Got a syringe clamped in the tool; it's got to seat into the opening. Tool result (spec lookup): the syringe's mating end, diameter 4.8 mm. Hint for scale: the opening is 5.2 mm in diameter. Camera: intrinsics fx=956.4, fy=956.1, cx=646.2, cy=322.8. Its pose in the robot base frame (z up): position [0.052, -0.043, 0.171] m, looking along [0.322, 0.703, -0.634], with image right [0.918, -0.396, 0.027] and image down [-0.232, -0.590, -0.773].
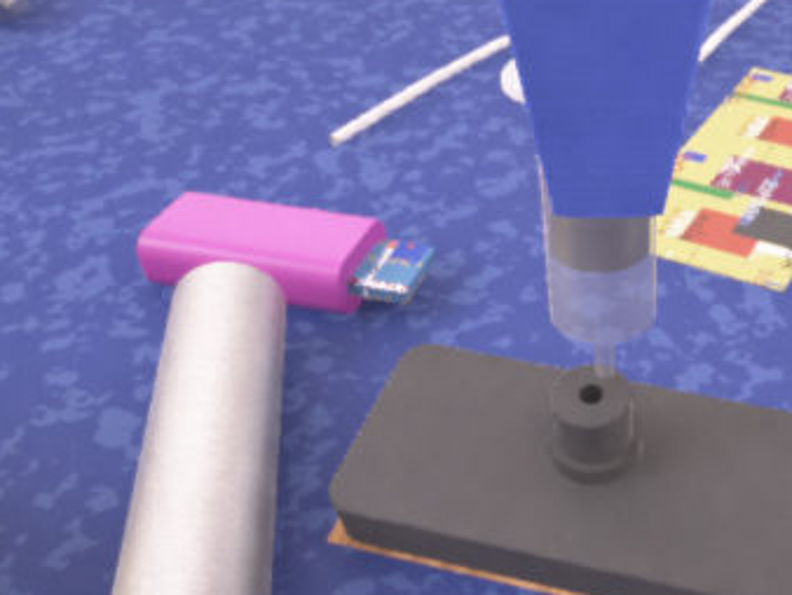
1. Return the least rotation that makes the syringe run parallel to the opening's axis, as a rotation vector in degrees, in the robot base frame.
[11, -5, 0]
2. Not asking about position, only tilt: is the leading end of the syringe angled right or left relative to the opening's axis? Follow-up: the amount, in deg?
Left, 1 degree
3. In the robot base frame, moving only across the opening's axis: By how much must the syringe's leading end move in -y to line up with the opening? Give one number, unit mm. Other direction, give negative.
2
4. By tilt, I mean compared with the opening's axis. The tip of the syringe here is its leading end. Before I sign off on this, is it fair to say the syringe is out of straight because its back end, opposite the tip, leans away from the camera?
Yes
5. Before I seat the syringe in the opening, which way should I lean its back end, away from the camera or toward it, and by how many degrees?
Toward the camera, by 12 degrees.
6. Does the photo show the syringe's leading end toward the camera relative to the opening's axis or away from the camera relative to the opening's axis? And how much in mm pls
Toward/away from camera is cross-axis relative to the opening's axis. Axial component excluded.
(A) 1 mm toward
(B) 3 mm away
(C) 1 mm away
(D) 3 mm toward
B
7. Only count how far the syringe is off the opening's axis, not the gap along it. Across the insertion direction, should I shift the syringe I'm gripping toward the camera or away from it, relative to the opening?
I should shift it toward the camera.
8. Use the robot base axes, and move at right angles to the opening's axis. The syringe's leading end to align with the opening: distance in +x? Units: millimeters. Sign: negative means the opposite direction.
-4
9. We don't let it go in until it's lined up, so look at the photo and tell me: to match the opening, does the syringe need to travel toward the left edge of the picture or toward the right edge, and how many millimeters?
Toward the left edge, 3 mm
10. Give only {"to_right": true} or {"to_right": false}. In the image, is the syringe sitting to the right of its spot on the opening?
{"to_right": true}
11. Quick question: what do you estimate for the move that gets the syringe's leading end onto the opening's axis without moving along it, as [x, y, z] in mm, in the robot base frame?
[-3.9, -1.7, -0.6]
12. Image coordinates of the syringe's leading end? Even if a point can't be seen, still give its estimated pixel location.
(605,372)
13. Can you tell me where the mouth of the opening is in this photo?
(591,394)
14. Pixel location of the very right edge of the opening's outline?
(604,393)
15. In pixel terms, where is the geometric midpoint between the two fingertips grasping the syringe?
(608,145)
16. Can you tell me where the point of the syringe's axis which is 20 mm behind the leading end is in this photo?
(602,291)
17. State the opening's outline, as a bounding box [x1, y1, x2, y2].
[578, 384, 603, 404]
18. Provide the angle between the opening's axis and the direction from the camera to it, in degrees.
38 degrees
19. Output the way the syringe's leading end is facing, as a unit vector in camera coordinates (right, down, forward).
[0.00, 0.81, 0.58]
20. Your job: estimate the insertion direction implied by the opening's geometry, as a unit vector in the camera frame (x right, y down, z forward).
[0.01, 0.67, 0.74]
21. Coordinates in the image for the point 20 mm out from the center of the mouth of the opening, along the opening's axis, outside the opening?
(585,328)
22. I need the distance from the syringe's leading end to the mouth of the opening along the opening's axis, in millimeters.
3 mm
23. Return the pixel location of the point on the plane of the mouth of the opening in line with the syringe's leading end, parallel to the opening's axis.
(606,382)
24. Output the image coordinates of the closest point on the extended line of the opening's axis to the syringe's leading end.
(590,384)
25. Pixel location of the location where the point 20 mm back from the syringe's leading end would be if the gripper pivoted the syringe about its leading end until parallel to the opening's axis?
(601,305)
